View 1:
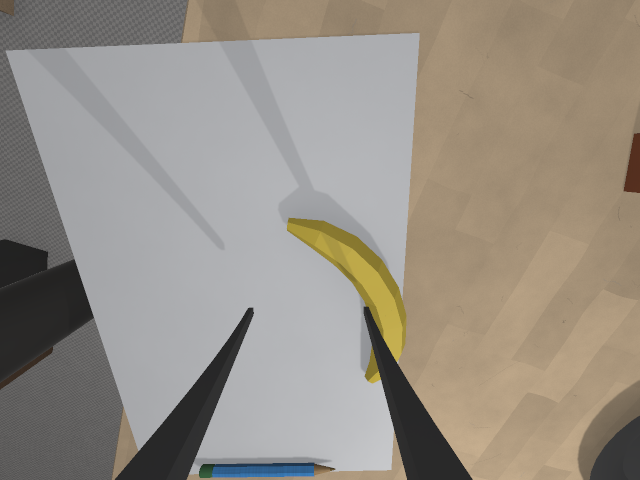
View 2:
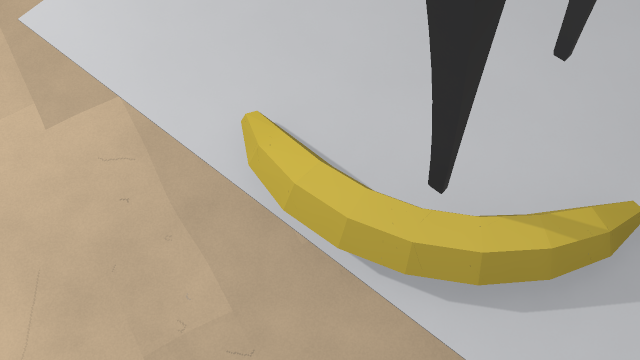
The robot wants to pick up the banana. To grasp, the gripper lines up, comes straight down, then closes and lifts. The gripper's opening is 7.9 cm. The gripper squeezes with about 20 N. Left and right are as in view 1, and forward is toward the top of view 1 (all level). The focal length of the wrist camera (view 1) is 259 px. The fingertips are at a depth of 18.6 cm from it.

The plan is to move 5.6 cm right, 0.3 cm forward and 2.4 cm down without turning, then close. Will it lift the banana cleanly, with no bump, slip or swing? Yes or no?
Yes

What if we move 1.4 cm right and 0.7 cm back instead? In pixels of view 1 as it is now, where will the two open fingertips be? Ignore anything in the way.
[273, 319] and [382, 318]
